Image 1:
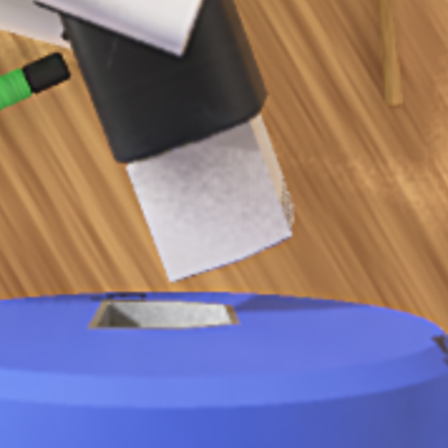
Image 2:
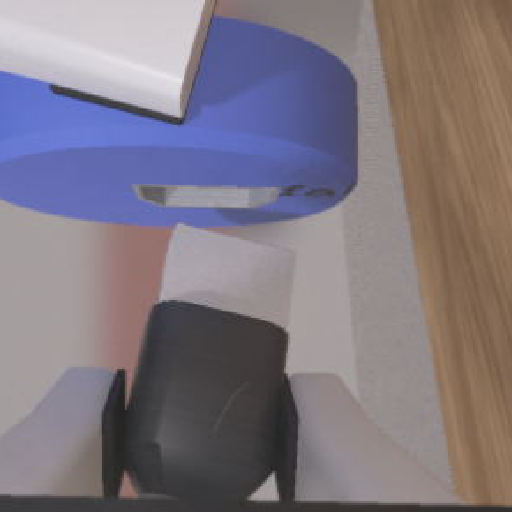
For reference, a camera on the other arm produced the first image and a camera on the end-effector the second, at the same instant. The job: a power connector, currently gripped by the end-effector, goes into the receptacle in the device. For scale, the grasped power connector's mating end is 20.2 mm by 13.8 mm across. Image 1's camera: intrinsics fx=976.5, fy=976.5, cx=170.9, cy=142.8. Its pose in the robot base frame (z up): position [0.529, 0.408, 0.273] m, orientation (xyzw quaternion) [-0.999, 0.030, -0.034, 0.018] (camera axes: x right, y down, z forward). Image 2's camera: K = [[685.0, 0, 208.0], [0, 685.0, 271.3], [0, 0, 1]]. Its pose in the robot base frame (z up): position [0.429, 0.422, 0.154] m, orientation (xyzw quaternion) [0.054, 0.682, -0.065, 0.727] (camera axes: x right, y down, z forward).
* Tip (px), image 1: (237, 240)
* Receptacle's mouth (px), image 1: (165, 314)
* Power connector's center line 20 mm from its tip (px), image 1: (178, 80)
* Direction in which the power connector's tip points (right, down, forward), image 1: [0.35, 0.93, 0.11]
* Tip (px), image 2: (227, 255)
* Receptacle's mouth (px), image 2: (206, 197)
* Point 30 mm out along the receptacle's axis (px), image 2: (202, 386)
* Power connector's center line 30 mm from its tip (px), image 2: (199, 426)
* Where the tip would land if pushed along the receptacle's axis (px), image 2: (228, 208)
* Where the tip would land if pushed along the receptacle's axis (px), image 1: (237, 309)
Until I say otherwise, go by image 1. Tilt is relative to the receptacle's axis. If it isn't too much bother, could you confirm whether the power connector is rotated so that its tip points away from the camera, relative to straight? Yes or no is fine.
Yes
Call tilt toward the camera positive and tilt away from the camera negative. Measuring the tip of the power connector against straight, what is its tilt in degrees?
-9°
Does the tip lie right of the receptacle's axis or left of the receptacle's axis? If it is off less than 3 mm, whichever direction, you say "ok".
Right
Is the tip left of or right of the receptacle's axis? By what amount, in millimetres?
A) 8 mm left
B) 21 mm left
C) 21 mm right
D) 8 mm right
D
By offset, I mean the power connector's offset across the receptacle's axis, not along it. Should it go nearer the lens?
Yes
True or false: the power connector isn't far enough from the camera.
False
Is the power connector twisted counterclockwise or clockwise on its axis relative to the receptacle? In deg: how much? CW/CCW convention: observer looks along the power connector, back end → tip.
Clockwise, 10 deg
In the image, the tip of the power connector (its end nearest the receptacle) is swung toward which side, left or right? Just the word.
right
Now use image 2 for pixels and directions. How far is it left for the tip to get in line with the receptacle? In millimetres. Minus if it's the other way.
4
